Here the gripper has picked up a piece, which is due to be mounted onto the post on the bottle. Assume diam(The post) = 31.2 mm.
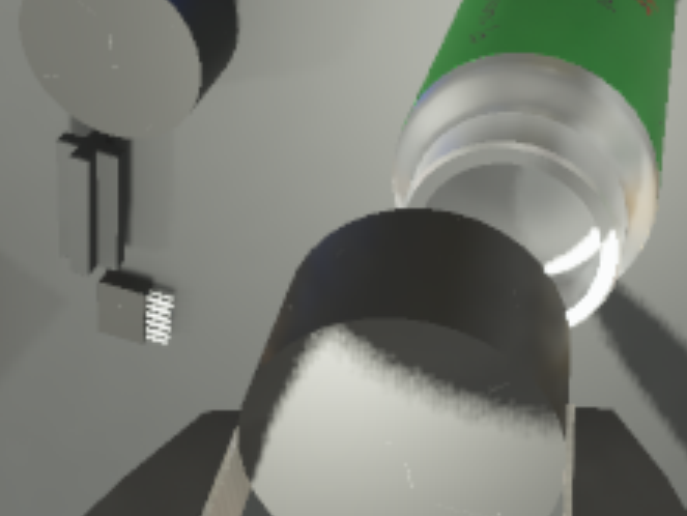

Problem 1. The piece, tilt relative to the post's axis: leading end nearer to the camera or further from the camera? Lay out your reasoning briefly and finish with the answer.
Leading end at (428, 337)
20 mm back along its center line: (408, 431)
If it were straight, that would be at (394, 436)
The difference has a component of 8.0 px nearer to the camera
At about 6.44 px/mm, that's 8.0 / 6.44 = 1.2 mm
Its rear end leans asin(1.2 / 20) = 3° that way, so its leading end points further from the camera
Answer: further
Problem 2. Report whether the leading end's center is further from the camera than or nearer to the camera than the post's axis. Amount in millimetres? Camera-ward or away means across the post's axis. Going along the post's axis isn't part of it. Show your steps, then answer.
Leading end at (428, 337), post at (509, 248)
Gap along the axis ≈ 18.4 mm
Pushed straight on, it lands at (453, 261)
Its miss has a component of 29.6 px further from the camera
Scale that way ≈ 6.11 px/mm
Offset = 29.6 / 6.11 = 4.8 mm
Answer: 4.8 mm further
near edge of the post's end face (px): (539, 154)
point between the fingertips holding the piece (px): (412, 428)
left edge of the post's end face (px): (404, 214)
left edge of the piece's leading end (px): (286, 299)
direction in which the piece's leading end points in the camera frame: [0.02, -0.63, 0.78]
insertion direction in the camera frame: [0.10, -0.65, 0.75]
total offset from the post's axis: 8.4 mm
